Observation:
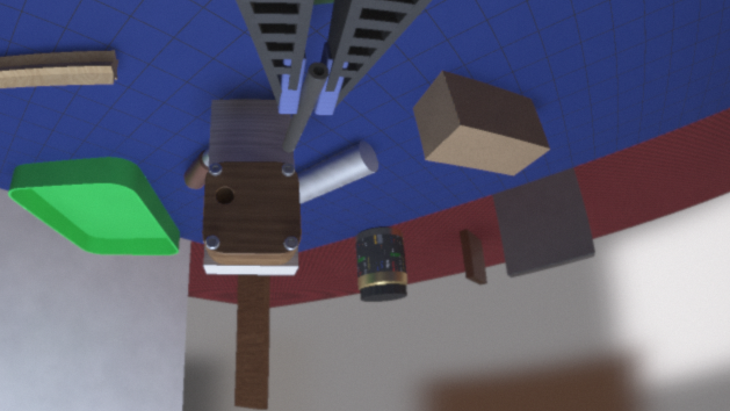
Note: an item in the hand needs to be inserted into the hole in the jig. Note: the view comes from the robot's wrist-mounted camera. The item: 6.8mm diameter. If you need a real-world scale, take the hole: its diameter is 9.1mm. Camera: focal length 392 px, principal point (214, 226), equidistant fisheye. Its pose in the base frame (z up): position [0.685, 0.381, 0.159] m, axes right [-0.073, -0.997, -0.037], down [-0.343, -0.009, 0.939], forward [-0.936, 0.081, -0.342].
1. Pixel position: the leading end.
(288, 146)

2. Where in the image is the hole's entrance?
(224, 195)

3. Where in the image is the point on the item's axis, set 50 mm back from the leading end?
(303, 110)

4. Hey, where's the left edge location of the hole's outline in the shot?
(215, 194)

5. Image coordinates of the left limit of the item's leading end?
(282, 145)

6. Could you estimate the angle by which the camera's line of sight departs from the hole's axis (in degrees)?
25 deg

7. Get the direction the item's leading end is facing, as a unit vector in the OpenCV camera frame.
[0.07, 0.08, 0.99]

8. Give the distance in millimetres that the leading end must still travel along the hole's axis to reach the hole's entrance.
5.4 mm

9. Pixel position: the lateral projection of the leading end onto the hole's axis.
(224, 190)

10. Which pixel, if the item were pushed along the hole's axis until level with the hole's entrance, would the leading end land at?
(287, 151)

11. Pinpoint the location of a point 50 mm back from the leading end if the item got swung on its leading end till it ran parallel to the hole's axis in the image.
(299, 82)

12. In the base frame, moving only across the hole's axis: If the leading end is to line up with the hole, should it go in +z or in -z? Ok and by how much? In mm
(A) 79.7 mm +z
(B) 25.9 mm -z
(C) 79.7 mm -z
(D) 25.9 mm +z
D

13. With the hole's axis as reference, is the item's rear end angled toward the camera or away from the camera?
toward

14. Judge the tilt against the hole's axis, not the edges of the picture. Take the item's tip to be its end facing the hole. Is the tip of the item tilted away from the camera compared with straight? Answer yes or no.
yes

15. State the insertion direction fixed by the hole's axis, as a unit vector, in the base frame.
[-1.00, 0.00, 0.00]

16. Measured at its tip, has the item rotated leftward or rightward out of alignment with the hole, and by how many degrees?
Leftward, 2°

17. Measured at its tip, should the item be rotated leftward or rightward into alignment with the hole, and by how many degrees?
Rightward, 2°

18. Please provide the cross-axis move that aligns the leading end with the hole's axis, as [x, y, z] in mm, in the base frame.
[0.0, 32.7, 25.9]

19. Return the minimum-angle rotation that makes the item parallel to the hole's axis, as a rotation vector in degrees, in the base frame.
[0, 15, 1]

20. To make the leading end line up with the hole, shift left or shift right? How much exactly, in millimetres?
left, 31.2 mm

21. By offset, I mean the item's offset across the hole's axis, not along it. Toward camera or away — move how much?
27.7 mm toward the camera.

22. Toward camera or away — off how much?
27.7 mm away from the camera.
